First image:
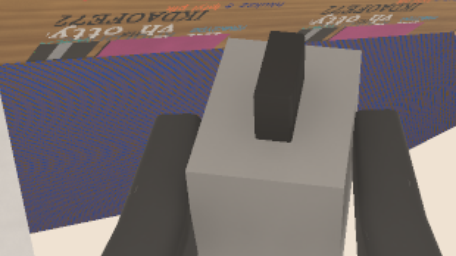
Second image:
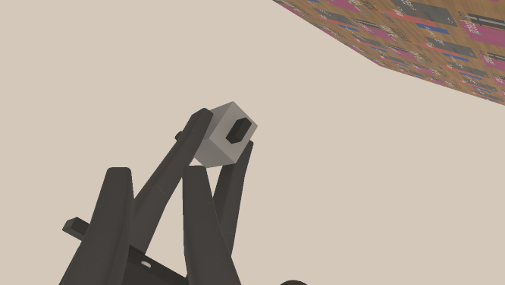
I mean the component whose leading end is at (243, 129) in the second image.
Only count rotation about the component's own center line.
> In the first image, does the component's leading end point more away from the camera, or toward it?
Toward
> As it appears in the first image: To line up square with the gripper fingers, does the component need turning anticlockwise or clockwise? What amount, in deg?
Anticlockwise, 7.6 degrees
